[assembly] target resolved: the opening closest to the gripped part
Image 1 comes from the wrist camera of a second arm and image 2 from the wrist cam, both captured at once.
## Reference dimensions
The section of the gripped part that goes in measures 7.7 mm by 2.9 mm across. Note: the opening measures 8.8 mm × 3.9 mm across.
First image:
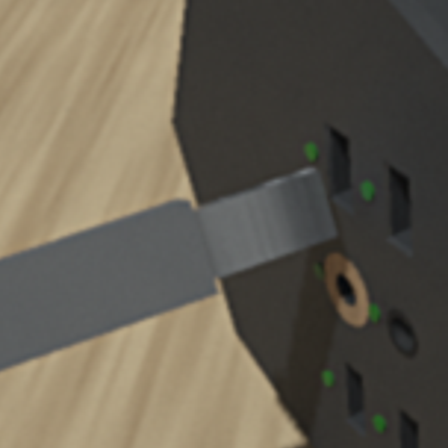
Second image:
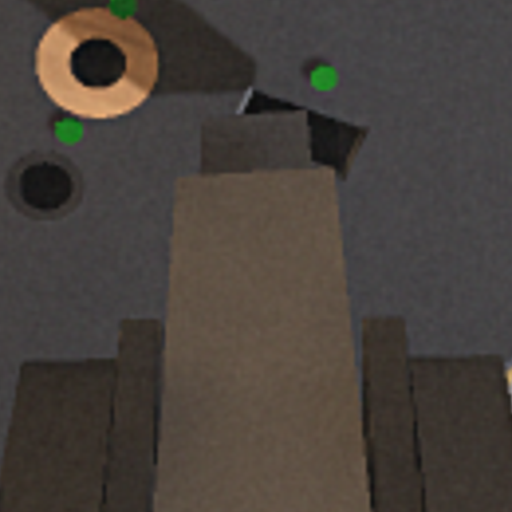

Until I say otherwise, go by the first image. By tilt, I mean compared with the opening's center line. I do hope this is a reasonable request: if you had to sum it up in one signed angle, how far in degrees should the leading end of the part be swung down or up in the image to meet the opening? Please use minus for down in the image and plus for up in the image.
+2°
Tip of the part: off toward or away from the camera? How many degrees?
Toward, 9°
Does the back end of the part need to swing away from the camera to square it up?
No
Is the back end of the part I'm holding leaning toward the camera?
No.
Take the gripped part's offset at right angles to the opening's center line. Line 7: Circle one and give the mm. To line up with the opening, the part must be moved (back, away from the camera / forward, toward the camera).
Forward, toward the camera, 2.1 mm
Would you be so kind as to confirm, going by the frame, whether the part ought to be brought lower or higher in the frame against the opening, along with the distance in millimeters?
Higher, 2.8 mm
